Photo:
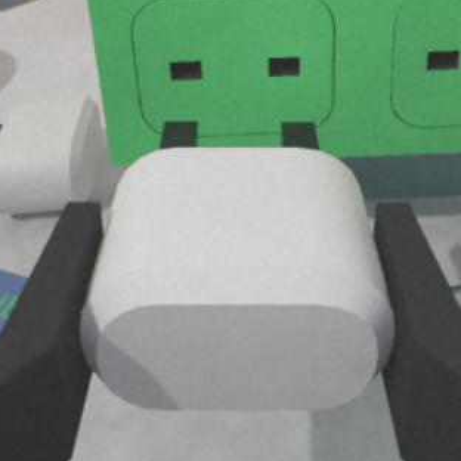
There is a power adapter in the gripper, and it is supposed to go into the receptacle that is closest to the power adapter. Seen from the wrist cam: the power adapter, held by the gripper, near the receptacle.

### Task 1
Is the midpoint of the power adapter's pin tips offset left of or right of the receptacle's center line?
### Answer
Right
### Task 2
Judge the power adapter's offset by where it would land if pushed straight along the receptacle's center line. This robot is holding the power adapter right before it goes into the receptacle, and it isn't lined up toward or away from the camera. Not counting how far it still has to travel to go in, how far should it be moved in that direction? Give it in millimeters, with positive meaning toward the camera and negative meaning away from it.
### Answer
+0.8 mm
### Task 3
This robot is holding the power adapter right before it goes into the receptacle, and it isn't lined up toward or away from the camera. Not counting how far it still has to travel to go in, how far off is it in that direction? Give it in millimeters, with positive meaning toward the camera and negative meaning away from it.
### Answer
-0.8 mm
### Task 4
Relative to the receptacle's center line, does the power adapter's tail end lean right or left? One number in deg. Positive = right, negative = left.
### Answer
0.0
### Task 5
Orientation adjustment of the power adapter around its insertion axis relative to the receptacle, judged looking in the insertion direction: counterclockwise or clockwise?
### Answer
counterclockwise
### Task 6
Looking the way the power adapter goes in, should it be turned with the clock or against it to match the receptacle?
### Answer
Against it
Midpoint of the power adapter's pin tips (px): (239, 128)
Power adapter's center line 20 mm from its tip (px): (238, 206)
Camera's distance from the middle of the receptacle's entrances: 13.3 cm
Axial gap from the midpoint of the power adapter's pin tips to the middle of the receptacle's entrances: 20.9 mm
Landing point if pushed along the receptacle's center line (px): (240, 71)
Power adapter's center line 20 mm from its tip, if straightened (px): (238, 206)
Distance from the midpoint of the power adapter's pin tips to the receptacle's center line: 1.4 mm
